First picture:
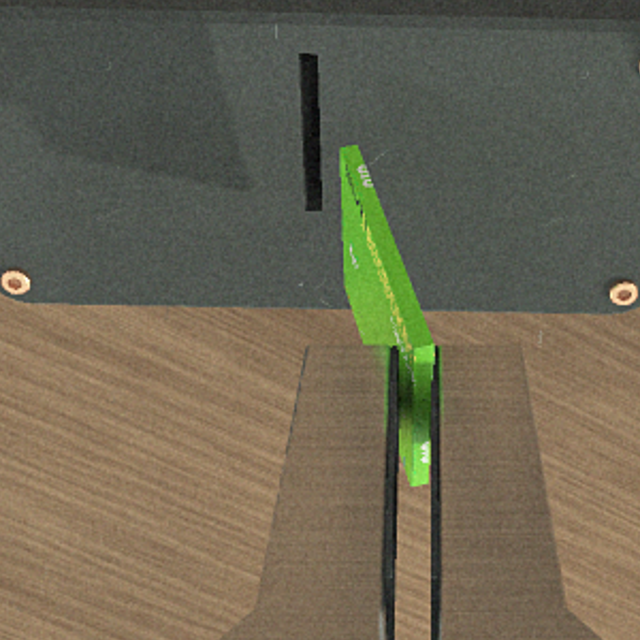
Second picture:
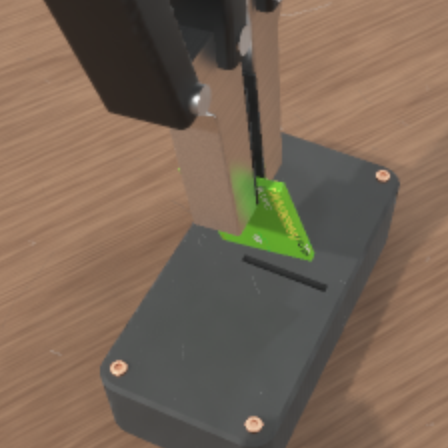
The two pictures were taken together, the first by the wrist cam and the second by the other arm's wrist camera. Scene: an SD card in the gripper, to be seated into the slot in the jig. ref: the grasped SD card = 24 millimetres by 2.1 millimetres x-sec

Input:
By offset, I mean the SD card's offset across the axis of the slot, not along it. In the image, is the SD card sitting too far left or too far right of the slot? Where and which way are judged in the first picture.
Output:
Right
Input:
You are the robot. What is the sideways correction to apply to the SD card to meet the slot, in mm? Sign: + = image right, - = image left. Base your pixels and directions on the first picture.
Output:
-6.3 mm
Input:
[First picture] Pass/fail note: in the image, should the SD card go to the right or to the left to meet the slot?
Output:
To the left
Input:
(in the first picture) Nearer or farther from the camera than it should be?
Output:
farther
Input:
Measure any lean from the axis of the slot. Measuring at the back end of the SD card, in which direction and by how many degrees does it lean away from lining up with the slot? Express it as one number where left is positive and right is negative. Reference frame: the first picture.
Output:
-18°
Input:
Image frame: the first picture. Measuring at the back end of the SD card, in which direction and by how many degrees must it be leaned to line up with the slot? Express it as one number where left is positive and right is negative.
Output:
+18°
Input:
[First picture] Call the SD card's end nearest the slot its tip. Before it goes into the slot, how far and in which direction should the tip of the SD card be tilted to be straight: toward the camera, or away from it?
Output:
8° away from the camera
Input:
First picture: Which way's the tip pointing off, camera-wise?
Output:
Toward the camera.
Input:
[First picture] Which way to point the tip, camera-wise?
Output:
Away from the camera.
